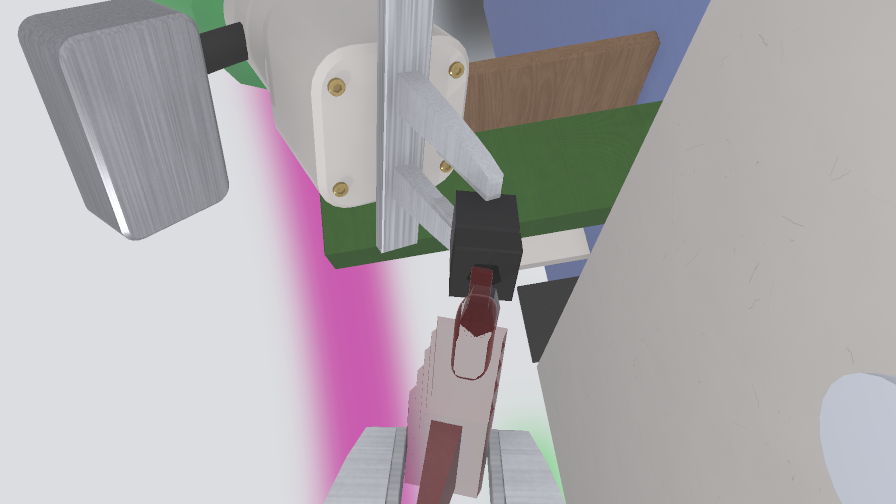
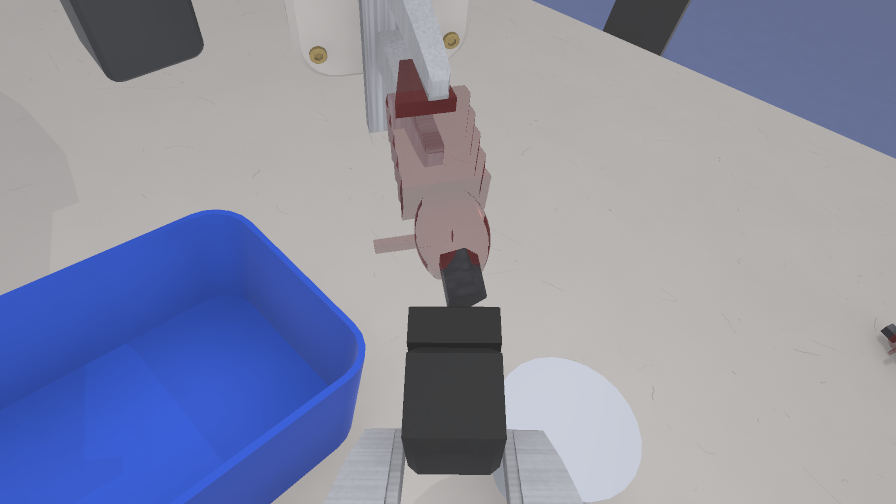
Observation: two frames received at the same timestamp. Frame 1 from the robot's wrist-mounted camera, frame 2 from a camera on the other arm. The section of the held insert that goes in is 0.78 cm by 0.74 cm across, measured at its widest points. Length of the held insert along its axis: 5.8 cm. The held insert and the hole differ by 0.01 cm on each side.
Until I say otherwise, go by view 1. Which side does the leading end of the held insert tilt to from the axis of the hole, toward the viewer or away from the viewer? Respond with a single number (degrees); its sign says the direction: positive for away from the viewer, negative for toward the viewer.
13
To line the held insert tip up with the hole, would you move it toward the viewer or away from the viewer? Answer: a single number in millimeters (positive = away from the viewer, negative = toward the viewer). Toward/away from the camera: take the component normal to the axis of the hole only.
-2.0
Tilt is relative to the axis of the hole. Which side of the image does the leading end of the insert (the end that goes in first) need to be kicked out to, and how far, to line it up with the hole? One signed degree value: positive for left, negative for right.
9°
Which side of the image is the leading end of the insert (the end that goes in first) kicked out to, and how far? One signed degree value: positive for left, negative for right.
-9°
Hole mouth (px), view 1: [484, 275]
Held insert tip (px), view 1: [483, 298]
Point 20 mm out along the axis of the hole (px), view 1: [487, 343]
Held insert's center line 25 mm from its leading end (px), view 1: [465, 371]
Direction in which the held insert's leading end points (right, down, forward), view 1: [0.19, -0.47, 0.86]
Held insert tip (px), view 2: [465, 301]
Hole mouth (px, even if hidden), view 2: [454, 326]
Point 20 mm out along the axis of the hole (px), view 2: [454, 237]
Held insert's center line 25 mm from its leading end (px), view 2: [442, 185]
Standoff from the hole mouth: 5.2 mm
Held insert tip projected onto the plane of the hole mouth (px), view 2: [465, 326]
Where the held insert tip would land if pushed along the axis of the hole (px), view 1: [483, 282]
